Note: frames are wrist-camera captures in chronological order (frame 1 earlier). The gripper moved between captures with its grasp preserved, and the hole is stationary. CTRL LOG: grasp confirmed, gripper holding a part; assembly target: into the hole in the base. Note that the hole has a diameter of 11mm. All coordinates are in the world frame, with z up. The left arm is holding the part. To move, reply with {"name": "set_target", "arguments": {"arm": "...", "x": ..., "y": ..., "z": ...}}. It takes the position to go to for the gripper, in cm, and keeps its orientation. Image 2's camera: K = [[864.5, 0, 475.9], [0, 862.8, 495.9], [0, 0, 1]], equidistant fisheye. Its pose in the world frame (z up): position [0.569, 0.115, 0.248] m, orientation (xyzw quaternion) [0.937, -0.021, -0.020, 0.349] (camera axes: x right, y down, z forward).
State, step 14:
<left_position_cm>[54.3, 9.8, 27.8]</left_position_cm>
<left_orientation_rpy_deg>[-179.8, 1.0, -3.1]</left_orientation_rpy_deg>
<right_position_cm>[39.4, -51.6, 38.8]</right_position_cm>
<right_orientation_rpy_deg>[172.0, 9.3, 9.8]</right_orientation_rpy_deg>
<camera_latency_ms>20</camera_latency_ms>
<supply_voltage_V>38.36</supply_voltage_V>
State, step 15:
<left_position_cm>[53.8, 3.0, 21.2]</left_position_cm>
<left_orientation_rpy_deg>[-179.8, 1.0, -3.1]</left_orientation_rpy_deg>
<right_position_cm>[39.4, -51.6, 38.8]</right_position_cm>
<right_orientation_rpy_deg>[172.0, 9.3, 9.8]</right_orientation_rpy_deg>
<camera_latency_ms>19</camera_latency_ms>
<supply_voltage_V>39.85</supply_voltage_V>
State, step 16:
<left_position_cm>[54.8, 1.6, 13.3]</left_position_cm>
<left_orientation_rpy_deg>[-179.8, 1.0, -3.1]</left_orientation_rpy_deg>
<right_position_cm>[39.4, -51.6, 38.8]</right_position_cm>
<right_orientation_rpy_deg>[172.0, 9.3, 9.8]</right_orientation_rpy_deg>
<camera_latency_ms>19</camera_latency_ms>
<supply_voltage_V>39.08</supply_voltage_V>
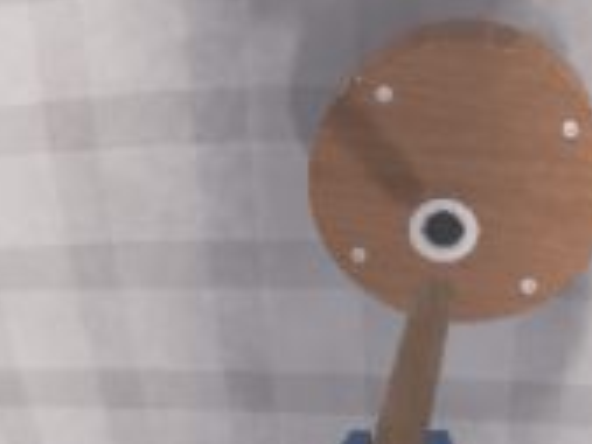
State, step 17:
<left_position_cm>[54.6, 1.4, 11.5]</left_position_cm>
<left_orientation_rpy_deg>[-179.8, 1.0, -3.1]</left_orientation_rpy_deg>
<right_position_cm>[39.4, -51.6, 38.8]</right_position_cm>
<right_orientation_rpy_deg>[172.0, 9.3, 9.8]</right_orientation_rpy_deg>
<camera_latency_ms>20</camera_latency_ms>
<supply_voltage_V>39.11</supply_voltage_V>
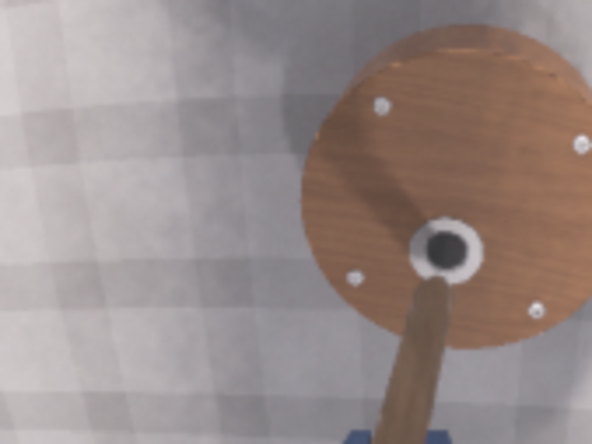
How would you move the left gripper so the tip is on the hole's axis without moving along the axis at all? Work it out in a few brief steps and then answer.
Now at [54.6, 1.4, 11.5]
Move by [0.2, 0.4, 0.0]
x: 54.6 + 0.2 = 54.8
y: 1.4 + 0.4 = 1.8
z: 11.5 + 0.0 = 11.5
Answer: {"name": "set_target", "arguments": {"arm": "left", "x": 54.8, "y": 1.8, "z": 11.5}}

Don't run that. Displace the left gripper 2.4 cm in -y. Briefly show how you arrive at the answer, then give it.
Now at [54.6, 1.4, 11.5]
Move by [0.0, -2.4, 0.0]
x: 54.6 + 0.0 = 54.6
y: 1.4 - 2.4 = -1.0
z: 11.5 + 0.0 = 11.5
Answer: {"name": "set_target", "arguments": {"arm": "left", "x": 54.6, "y": -1.0, "z": 11.5}}
